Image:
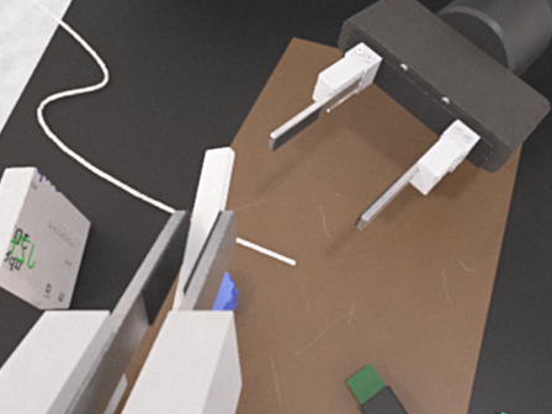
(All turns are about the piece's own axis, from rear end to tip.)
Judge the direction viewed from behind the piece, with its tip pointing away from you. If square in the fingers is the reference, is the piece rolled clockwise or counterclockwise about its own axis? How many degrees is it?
17 degrees counterclockwise
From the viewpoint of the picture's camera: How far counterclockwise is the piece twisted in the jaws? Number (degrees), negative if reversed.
+17
